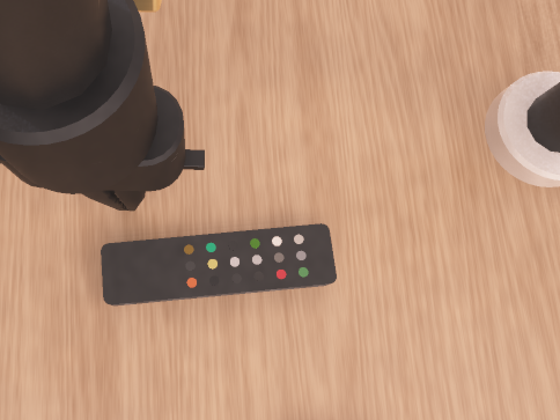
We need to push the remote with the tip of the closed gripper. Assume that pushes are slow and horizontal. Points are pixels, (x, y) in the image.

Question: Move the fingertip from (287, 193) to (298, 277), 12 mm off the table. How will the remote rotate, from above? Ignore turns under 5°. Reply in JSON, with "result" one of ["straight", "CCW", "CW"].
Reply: {"result": "CW"}
